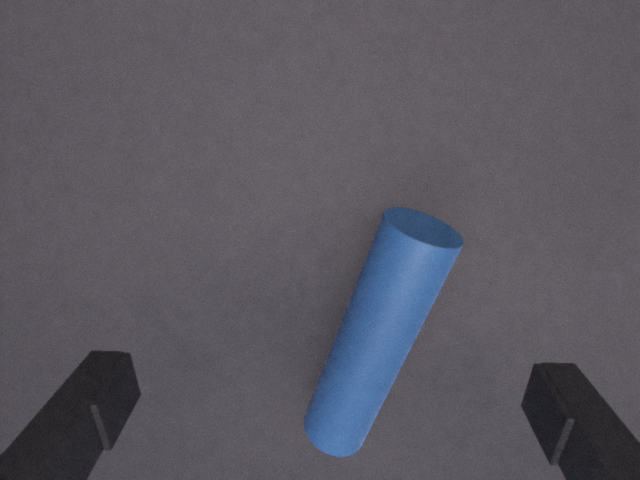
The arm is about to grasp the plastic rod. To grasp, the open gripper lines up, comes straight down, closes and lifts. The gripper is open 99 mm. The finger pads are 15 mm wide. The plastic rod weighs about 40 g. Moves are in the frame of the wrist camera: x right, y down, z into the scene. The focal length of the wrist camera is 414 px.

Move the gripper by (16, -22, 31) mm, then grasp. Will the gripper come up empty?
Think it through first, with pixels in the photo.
Open fingertips: (227, 276) and (528, 282)
Their height above the table: 9 mm
Way in: clear.
The fingers overlap it by 16 mm from their tips.
Width at the pads: 27 mm
Once gripped, the pads press on it head-on.
Weight: about 40 g
Center of mass: (372, 340), 23 mm horizontally from the middle of where it's gripped
The pads can hold that.
Answer: No
